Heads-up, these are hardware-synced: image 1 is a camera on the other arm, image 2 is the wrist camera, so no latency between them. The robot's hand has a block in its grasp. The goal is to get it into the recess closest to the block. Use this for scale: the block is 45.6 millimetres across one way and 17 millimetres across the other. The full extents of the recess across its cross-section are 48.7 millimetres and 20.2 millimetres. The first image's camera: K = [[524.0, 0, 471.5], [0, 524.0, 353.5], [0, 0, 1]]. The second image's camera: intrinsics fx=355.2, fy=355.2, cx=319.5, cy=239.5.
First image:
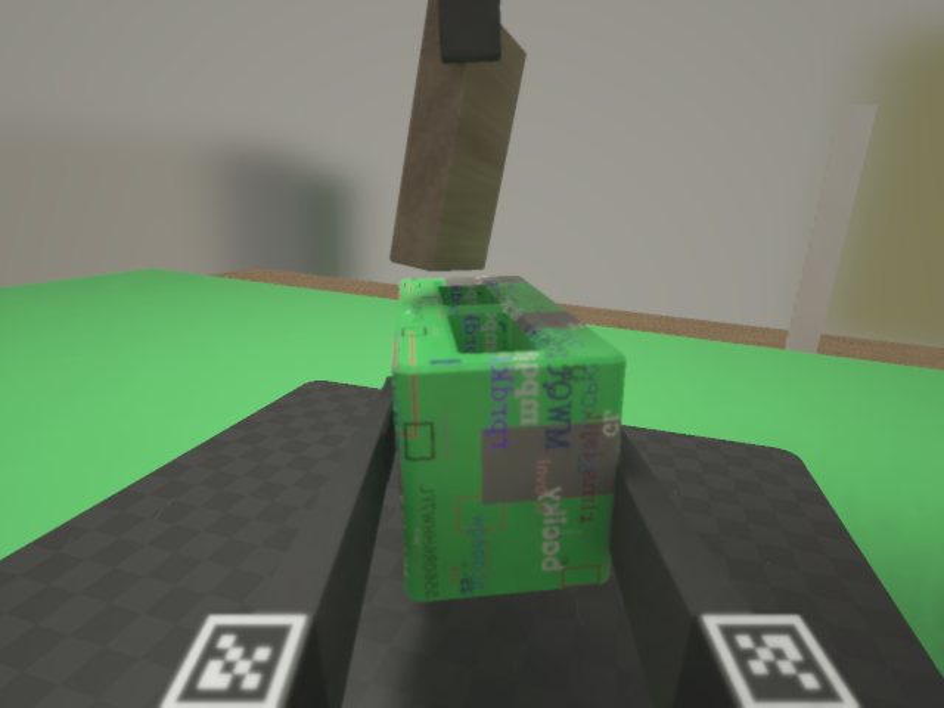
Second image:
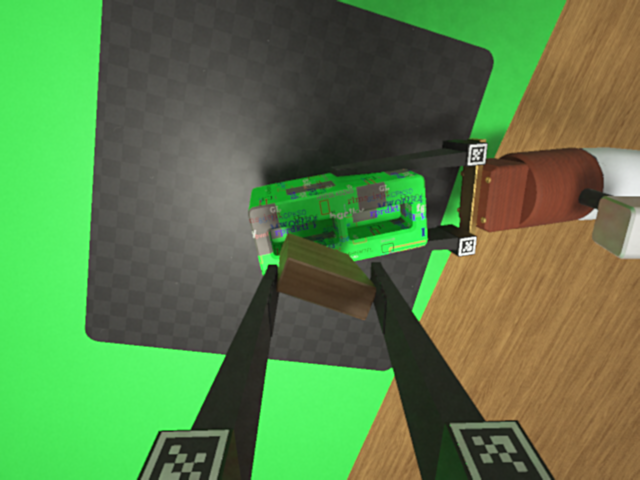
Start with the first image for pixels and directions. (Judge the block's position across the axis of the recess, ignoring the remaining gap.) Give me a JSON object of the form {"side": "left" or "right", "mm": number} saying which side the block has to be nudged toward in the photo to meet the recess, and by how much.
{"side": "right", "mm": 10}
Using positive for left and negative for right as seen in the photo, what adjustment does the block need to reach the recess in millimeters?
-10 mm
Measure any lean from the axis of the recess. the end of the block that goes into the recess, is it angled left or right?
left
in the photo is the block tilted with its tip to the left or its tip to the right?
left
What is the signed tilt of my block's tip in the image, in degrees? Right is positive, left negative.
-12°
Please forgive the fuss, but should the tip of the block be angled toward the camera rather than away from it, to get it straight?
No
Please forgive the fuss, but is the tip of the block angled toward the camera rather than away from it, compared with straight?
Yes
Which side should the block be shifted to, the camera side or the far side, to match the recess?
The far side, 5 mm.
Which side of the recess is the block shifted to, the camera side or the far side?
The camera side, 5 mm.
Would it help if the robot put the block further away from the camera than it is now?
Yes
